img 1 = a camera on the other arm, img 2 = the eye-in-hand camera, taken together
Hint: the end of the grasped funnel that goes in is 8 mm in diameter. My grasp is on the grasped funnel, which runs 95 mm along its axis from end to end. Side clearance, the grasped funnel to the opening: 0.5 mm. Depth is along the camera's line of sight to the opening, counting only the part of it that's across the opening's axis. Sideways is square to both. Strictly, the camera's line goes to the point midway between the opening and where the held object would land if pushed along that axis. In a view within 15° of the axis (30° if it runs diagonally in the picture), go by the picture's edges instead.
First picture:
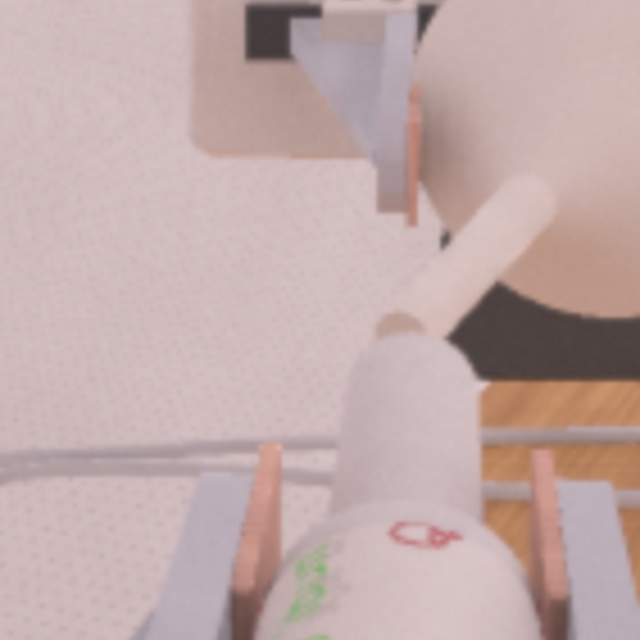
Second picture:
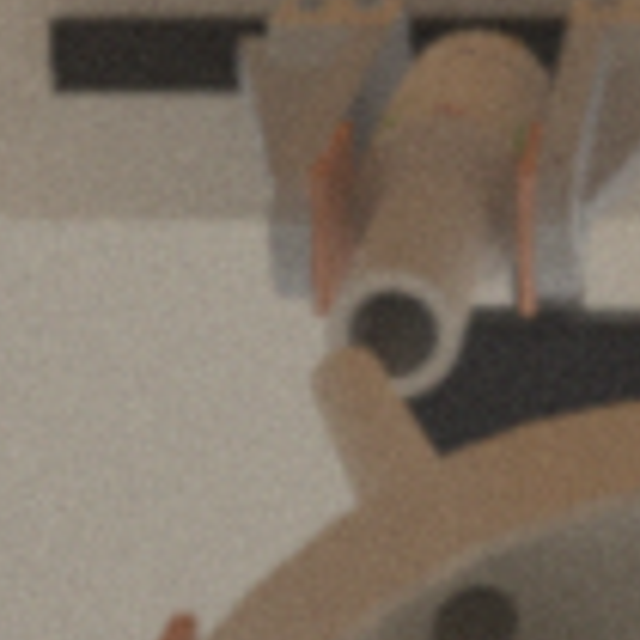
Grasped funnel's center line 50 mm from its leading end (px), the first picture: [529, 199]
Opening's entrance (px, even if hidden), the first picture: [411, 394]
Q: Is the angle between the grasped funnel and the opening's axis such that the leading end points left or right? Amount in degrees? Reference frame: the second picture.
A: Left, 17.6°
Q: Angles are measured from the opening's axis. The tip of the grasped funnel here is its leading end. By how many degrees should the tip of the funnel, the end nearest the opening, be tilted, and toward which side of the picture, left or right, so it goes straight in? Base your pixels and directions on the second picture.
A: 17.6° to the right
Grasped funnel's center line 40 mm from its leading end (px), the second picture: [446, 575]
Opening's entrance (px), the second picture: [392, 334]
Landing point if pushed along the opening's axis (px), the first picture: [396, 421]
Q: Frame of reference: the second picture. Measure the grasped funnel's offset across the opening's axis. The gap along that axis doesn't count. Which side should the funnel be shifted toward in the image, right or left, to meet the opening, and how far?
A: Right, 2.4 mm
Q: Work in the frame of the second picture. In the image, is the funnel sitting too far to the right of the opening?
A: No
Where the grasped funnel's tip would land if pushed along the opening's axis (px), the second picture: [377, 306]
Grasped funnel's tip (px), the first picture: [401, 339]
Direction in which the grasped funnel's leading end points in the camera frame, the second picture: [-0.33, -0.18, 0.93]
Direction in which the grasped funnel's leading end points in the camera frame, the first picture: [-0.33, 0.20, -0.92]
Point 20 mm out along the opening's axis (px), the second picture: [363, 411]
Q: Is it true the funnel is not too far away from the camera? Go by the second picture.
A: Yes
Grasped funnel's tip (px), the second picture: [346, 381]
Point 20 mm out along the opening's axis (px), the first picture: [415, 315]
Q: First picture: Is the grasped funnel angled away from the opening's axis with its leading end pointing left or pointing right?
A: Left
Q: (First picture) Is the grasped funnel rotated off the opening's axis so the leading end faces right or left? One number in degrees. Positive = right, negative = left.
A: -18.7
